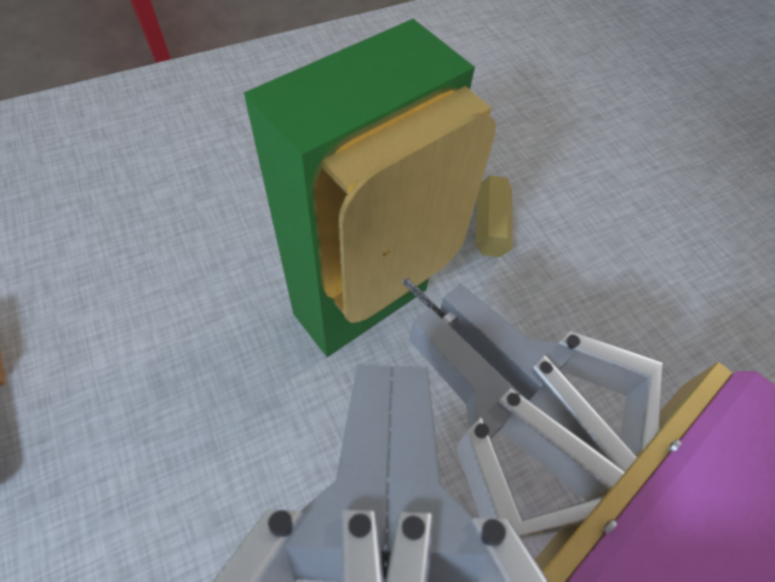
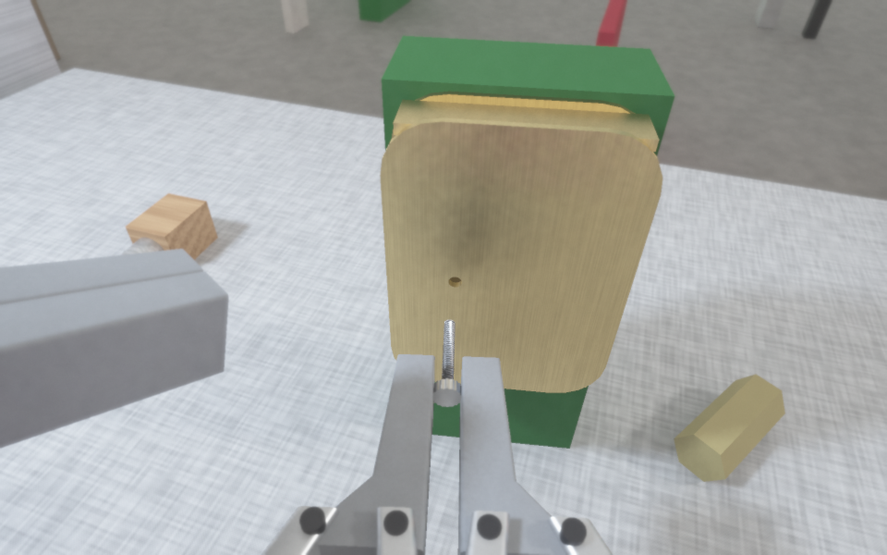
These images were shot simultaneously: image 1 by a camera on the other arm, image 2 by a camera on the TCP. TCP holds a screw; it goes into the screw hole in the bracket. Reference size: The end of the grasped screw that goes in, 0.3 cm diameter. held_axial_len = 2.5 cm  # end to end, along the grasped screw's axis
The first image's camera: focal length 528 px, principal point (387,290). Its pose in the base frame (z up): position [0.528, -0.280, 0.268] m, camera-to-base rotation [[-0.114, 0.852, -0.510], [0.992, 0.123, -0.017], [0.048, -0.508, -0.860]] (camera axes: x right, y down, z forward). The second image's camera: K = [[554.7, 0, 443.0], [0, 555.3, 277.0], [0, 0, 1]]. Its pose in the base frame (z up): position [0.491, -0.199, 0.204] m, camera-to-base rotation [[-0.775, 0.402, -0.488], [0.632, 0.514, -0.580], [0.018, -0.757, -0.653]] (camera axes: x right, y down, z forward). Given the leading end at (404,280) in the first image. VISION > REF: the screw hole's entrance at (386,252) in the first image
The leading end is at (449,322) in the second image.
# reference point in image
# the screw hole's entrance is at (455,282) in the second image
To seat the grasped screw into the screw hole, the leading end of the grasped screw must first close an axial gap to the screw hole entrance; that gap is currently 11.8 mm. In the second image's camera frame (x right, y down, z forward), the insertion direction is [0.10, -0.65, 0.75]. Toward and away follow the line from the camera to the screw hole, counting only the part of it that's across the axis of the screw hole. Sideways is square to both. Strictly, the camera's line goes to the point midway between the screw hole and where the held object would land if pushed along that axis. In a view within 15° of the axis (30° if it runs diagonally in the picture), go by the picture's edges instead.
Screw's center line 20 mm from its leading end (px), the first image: (441,315)
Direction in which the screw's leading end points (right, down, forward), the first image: [-0.67, -0.65, 0.35]
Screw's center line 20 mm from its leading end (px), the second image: (447,382)
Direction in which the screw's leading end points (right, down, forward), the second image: [0.03, -0.65, 0.76]
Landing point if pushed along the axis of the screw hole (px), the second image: (453,293)
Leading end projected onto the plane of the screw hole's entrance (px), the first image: (385,259)
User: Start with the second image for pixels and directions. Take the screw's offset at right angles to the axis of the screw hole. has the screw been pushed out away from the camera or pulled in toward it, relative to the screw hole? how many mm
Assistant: pushed out away from the camera, 4 mm
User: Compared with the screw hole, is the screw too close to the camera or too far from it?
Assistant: Too far
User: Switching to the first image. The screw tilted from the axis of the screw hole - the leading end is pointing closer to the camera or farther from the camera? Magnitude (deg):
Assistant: Closer, 2 deg
